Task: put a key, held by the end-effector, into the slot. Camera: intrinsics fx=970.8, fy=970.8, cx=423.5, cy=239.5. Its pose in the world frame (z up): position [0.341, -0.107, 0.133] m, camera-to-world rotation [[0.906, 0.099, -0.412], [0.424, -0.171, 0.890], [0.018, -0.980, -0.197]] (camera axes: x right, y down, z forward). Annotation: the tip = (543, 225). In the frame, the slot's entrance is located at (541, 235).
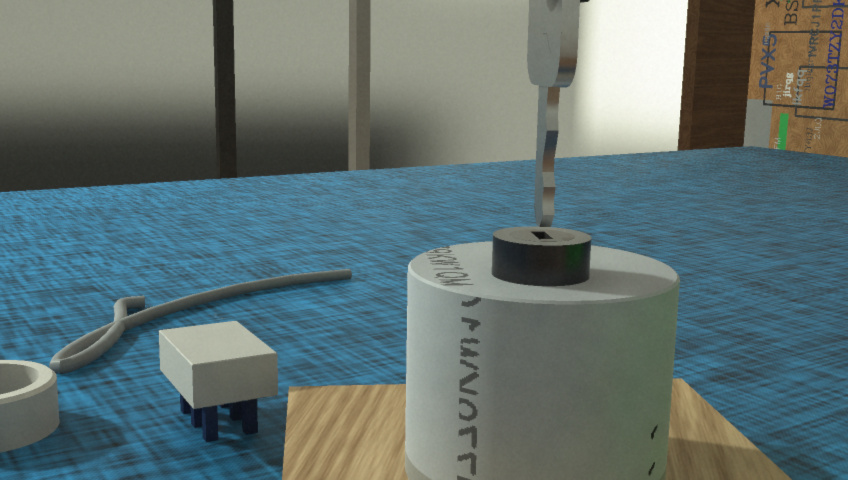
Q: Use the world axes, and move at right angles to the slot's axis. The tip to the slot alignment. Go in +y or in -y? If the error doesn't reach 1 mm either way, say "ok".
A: +y
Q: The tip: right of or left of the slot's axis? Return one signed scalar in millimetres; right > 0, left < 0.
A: 0.3
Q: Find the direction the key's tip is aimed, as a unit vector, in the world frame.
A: [0.00, 0.00, -1.00]
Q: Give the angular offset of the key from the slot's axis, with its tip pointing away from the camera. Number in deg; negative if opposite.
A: -0.2
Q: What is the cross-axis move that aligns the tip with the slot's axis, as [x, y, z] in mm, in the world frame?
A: [-0.8, 1.5, 0.0]
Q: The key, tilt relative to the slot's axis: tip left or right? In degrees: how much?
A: right, 0.1 degrees
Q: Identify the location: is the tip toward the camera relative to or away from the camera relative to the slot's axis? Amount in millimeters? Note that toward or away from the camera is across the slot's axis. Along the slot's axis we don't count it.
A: toward, 1.6 mm
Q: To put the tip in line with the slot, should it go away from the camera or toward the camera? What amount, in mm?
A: away, 1.6 mm
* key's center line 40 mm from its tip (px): (551, 33)
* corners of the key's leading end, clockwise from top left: (536, 225), (548, 224), (551, 226), (539, 227)
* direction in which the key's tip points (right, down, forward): [-0.02, 0.98, 0.19]
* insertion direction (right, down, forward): [-0.02, 0.98, 0.20]
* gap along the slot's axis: 2.4 mm
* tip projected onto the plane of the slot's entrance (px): (543, 237)
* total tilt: 0.3 degrees
